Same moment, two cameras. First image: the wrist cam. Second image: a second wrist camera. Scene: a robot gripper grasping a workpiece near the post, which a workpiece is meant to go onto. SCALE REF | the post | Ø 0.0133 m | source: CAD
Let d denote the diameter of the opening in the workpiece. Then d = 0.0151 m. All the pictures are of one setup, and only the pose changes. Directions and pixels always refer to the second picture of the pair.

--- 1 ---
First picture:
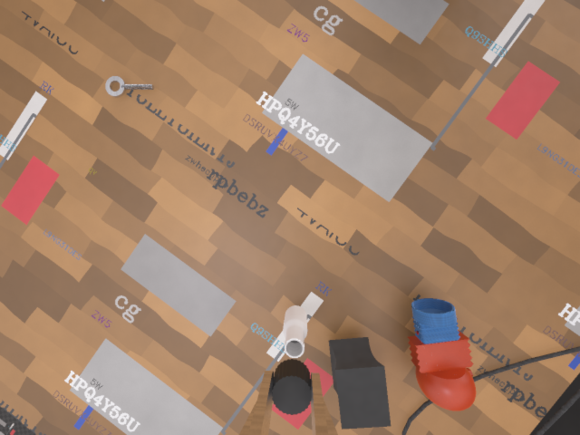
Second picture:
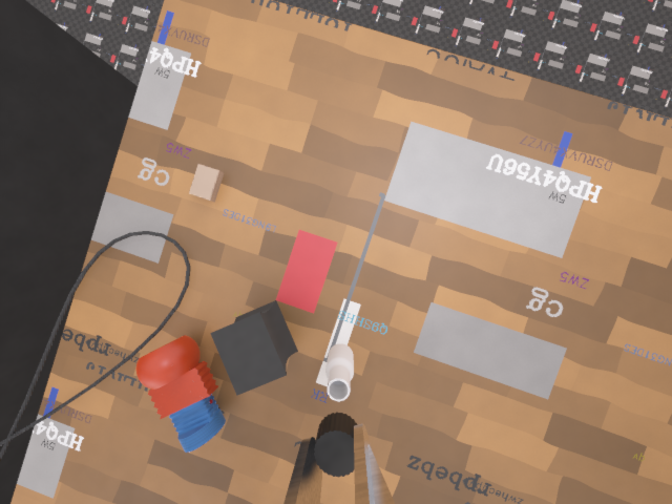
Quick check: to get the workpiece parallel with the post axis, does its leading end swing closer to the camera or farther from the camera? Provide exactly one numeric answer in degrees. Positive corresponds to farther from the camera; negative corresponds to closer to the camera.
-1
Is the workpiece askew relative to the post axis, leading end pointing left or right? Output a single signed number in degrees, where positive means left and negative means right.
-2
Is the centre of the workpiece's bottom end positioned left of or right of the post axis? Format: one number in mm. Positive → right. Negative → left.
1
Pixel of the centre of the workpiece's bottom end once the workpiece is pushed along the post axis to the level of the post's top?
(340, 395)

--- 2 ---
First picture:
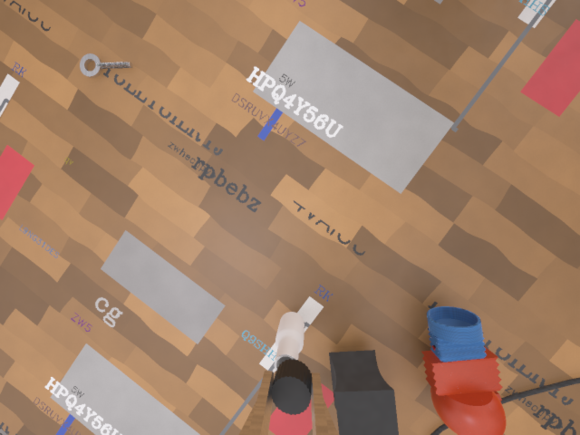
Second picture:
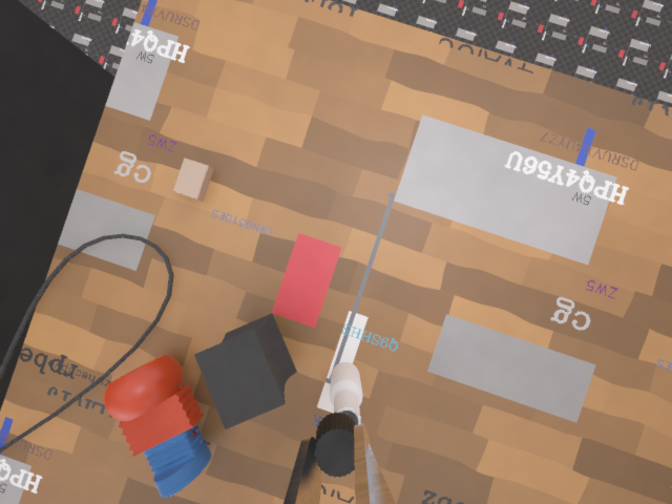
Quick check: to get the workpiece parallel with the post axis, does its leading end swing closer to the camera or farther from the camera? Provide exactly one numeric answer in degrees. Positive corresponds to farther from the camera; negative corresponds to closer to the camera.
-2
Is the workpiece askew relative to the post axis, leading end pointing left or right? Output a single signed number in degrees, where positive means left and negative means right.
3
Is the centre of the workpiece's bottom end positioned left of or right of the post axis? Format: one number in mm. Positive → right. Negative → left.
-5
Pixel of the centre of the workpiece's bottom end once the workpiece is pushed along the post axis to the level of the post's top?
(337, 423)
